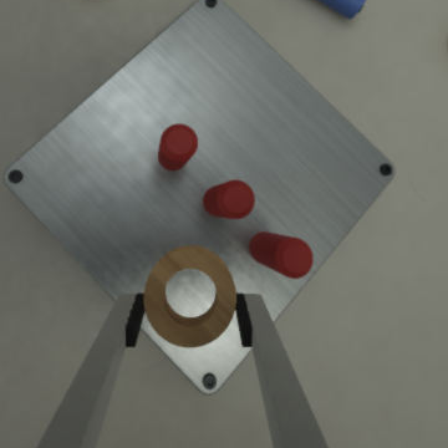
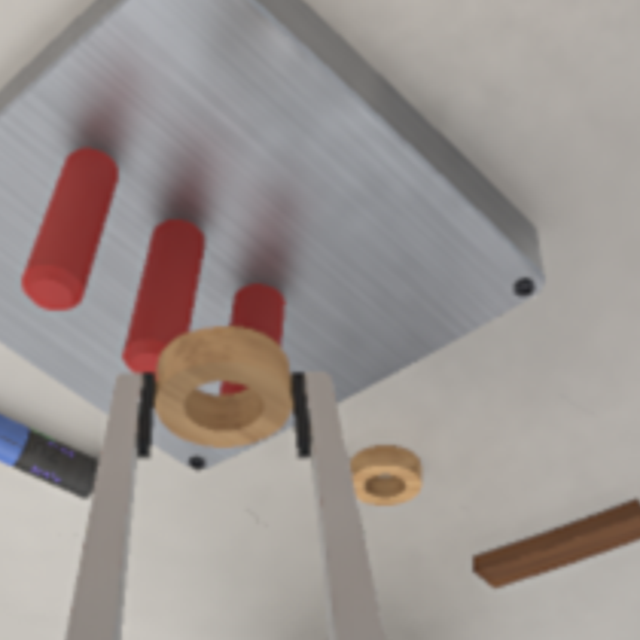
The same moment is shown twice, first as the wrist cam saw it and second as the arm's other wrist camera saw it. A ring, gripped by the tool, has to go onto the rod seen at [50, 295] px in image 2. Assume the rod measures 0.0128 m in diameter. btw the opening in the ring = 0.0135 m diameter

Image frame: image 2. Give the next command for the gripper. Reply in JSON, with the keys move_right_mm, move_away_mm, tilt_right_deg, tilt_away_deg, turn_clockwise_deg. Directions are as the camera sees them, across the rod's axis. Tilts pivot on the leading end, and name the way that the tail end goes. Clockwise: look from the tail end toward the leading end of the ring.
{"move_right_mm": -34.1, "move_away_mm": 13.2, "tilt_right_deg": -6, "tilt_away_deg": 3, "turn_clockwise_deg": 0}
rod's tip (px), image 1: (296, 258)
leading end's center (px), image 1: (190, 290)
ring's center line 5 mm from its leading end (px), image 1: (190, 294)
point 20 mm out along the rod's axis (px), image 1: (320, 266)
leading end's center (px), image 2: (223, 370)
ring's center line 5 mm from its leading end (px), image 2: (223, 392)
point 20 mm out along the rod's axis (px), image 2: (24, 373)
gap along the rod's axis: 19.2 mm
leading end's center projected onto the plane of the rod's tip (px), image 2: (235, 292)
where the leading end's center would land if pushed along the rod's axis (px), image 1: (184, 278)
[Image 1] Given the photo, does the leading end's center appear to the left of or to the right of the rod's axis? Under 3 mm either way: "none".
left
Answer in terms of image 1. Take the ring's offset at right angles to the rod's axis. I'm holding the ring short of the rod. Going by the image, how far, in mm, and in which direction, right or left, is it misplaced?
36.2 mm, left
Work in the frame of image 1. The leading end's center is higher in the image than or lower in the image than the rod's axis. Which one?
lower
